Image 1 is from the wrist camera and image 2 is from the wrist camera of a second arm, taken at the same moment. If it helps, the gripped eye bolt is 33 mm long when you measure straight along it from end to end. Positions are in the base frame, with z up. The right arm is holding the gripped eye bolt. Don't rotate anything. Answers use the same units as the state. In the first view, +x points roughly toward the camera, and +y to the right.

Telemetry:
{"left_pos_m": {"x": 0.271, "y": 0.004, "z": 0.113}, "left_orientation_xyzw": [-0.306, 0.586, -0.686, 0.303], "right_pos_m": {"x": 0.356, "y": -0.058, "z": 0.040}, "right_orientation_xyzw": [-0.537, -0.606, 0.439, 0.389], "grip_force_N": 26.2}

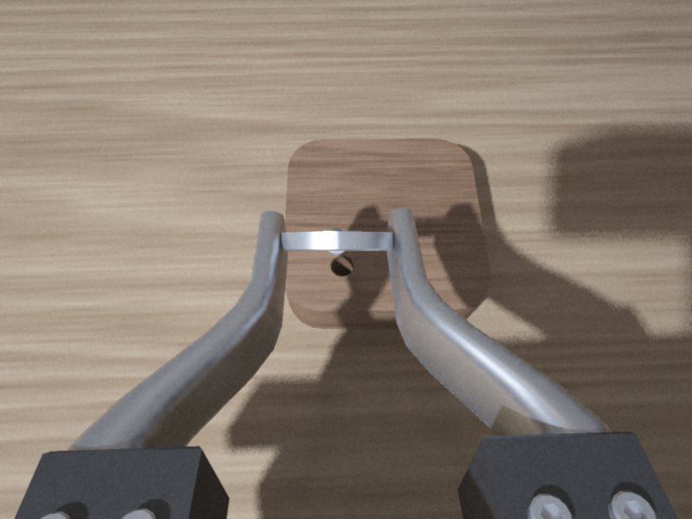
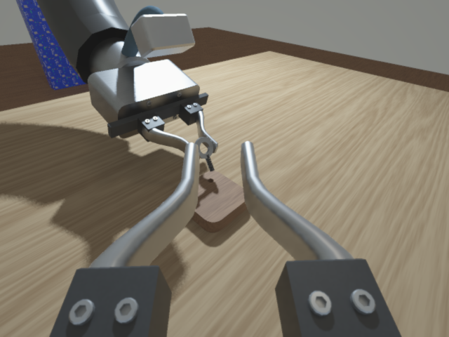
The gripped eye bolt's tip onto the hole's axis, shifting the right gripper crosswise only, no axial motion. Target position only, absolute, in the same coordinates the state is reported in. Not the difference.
{"x": 0.356, "y": -0.056, "z": 0.040}
